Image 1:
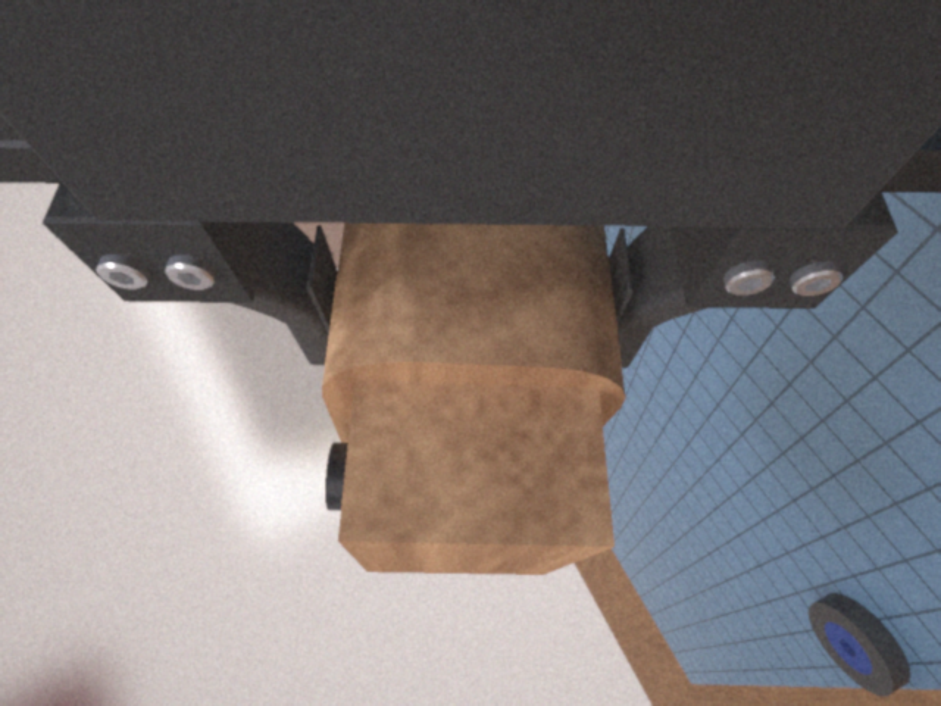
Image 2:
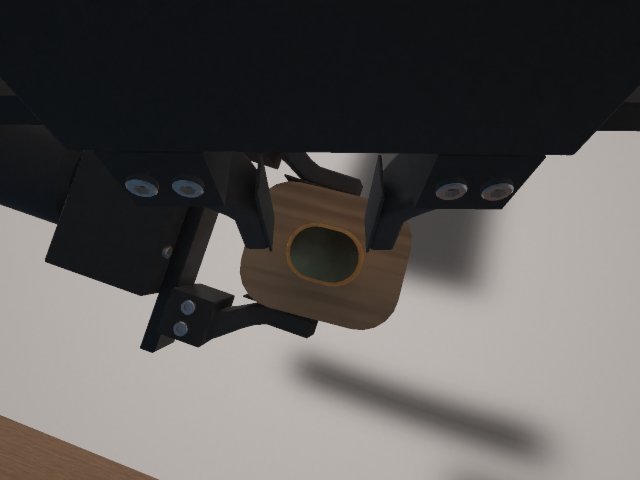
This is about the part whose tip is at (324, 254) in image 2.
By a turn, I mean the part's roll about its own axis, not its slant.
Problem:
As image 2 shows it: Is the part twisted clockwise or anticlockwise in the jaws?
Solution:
Anticlockwise
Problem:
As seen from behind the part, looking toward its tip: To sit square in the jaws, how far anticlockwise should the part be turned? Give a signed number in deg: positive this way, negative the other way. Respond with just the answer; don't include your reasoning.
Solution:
4
